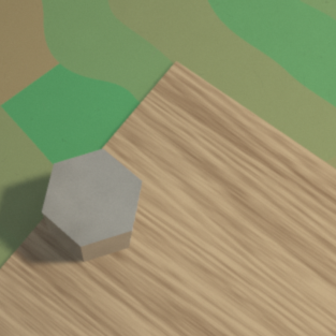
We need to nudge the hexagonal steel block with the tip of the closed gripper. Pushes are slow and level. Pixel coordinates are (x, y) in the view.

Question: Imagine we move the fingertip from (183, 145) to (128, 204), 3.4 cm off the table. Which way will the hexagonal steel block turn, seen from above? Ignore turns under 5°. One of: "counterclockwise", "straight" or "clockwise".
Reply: clockwise
